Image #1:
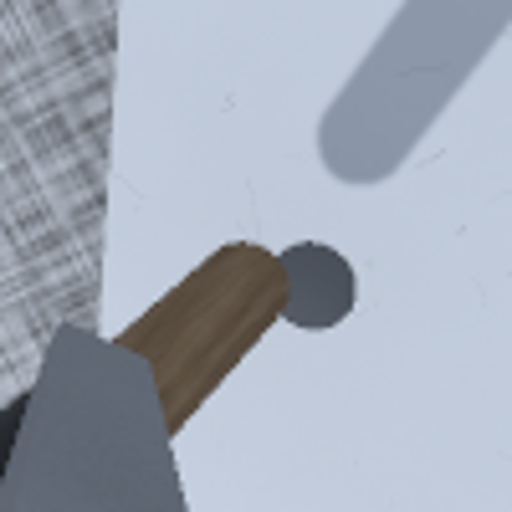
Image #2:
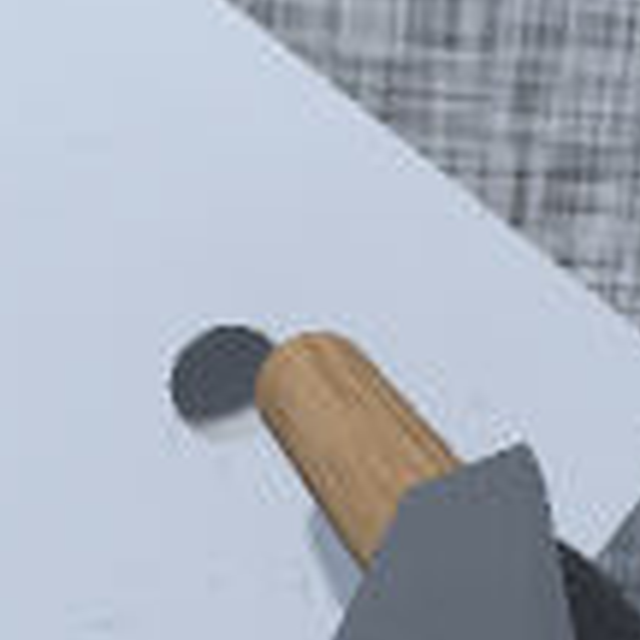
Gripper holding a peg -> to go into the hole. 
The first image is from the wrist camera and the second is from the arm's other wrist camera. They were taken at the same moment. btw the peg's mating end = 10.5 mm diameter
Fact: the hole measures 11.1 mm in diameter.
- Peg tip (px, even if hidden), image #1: (246, 285)
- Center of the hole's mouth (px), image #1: (311, 286)
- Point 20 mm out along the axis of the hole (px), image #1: (268, 334)
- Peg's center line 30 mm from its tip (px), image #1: (164, 366)
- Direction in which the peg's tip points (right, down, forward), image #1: [0.29, -0.30, 0.91]
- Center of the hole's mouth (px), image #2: (230, 384)
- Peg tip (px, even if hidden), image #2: (314, 390)
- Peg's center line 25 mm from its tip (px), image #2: (384, 479)
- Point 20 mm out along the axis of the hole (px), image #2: (274, 447)
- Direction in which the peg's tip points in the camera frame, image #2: [-0.31, -0.38, 0.87]
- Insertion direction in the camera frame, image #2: [-0.32, -0.38, 0.87]
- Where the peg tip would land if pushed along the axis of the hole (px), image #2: (286, 355)
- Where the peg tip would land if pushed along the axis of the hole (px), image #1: (273, 258)

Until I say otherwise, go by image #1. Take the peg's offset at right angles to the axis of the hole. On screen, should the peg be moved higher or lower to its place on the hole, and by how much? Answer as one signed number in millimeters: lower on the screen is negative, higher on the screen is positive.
-3.0 mm

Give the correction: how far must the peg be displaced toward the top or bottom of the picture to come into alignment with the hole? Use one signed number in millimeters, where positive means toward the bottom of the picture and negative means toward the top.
+3.0 mm

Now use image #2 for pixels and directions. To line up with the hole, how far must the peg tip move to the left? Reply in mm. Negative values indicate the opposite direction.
+5.2

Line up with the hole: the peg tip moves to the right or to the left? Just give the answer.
Left
